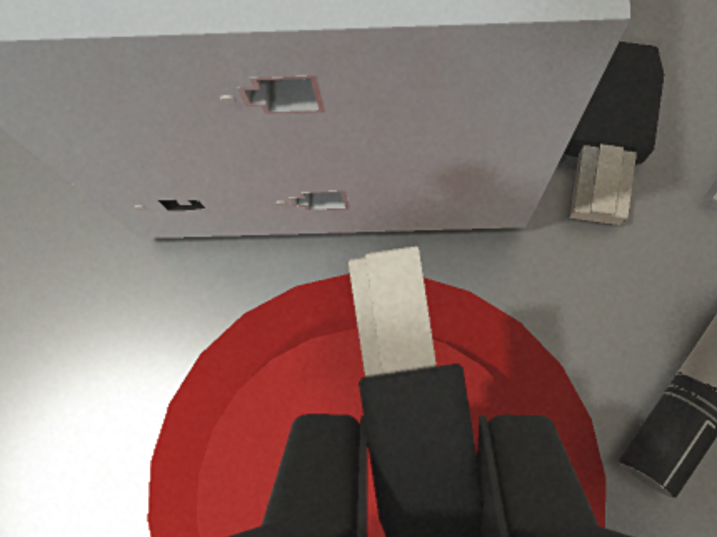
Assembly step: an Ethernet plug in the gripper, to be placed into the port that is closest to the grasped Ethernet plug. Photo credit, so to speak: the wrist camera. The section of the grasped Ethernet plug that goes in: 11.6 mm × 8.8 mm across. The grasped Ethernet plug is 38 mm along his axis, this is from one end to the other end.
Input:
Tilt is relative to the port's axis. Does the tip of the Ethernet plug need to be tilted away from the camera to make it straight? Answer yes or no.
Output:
yes
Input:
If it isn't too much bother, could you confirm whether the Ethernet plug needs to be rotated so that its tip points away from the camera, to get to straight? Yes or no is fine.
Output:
Yes
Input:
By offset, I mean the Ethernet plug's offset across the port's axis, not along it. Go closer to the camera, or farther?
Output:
Farther.
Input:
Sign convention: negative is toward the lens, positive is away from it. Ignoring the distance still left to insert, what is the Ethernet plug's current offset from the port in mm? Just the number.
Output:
-7.8
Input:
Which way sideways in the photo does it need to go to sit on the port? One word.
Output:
left
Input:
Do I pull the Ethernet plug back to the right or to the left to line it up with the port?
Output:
left
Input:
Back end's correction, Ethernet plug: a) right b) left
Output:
b
